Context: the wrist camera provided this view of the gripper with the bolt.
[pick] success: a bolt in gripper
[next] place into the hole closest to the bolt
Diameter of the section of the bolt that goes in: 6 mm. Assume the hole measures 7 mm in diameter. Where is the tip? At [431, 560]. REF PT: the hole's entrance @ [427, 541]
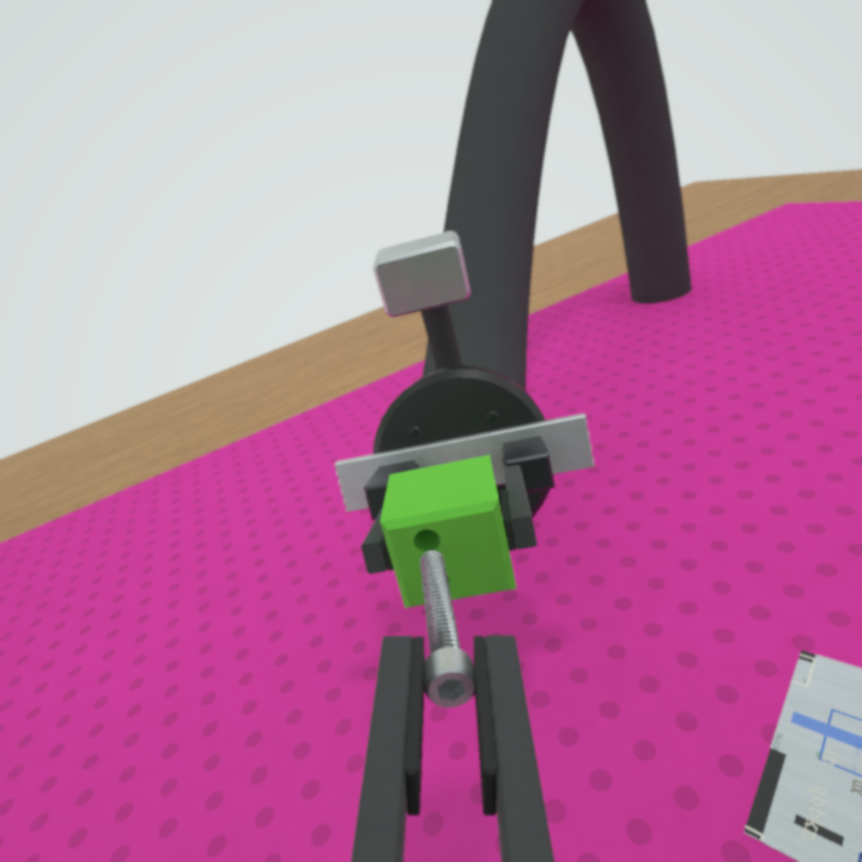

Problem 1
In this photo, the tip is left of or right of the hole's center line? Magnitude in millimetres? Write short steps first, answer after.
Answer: Tip at [431, 560], hole at [427, 541]
Gap along the axis ≈ 10.4 mm
Pushed straight in, it lands at [432, 537]
Its miss has a component of 5.2 px right
Scale that way ≈ 3.85 px/mm
Offset = 5.2 / 3.85 = 1.4 mm
So: Right, 1.4 mm
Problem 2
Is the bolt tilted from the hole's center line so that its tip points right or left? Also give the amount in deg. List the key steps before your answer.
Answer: Tip at [431, 560]
30 mm back along its center line: [444, 647]
If it were straight, that would be at [429, 647]
The difference has a component of 15.6 px right
At about 5.16 px/mm, that's 15.6 / 5.16 = 3.0 mm
Its back end leans asin(3.0 / 30) = 6° that way, so its tip points left
So: Left, 6°
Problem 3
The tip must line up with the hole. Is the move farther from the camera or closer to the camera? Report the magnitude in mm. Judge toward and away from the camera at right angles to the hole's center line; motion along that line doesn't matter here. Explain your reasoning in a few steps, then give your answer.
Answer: Tip at [431, 560], hole at [427, 541]
Gap along the axis ≈ 10.4 mm
Pushed straight in, it lands at [432, 537]
Its miss has a component of 3.3 px closer to the camera
Scale that way ≈ 3.35 px/mm
Offset = 3.3 / 3.35 = 1.0 mm
So: Farther, 1.0 mm
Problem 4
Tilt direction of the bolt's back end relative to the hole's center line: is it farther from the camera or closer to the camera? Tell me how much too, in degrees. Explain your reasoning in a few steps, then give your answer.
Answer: Tip at [431, 560]
30 mm back along its center line: [444, 647]
If it were straight, that would be at [429, 647]
The difference has a component of 0.5 px closer to the camera
At about 4.16 px/mm, that's 0.5 / 4.16 = 0.1 mm
Its back end leans asin(0.1 / 30) = 0° that way
So: 0°
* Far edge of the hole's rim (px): [426, 552]
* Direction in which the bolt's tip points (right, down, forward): [-0.08, -0.34, 0.94]
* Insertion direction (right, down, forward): [0.02, -0.34, 0.94]
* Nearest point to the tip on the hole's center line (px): [426, 563]
